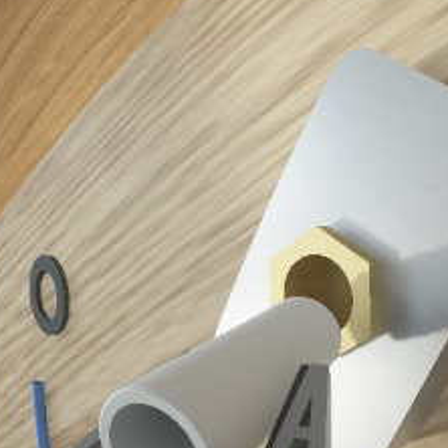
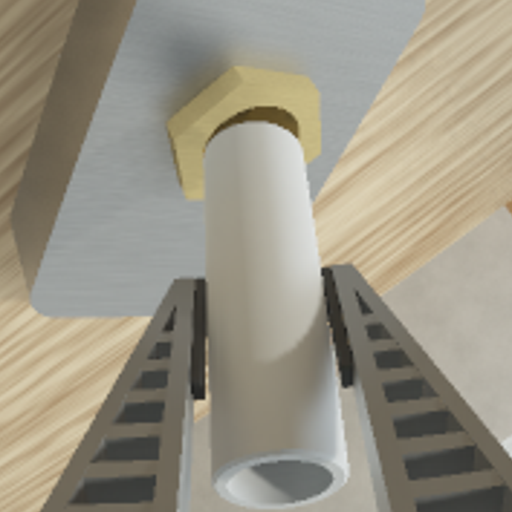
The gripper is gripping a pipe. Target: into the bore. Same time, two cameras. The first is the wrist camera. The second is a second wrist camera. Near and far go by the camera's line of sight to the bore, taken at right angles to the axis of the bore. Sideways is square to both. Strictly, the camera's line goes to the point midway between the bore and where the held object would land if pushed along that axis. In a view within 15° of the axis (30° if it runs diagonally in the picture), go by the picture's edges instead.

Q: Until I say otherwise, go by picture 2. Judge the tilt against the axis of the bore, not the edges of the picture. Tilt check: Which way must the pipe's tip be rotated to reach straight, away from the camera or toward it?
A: The tip must be rotated 9° toward the camera.
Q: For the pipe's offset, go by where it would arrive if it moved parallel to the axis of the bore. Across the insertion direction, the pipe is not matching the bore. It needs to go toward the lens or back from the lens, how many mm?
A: Back from the lens, 10 mm.
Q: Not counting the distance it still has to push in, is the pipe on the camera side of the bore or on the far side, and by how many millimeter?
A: On the camera side, 10 mm.
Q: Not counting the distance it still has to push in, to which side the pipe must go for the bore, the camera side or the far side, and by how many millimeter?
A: To the far side, 10 mm.
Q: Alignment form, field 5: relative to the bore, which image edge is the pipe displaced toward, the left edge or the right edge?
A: Left edge
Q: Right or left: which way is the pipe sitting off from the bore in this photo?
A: left
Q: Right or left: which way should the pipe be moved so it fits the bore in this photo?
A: right
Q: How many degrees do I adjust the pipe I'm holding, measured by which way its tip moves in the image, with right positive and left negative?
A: -16°
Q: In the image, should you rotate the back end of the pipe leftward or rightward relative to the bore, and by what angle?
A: Rightward, 16°
